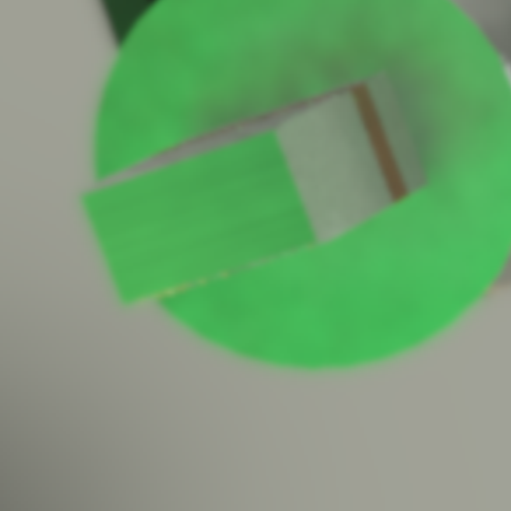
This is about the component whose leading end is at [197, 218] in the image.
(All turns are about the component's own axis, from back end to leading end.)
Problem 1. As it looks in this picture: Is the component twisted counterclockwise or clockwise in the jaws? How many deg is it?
Counterclockwise, 26°
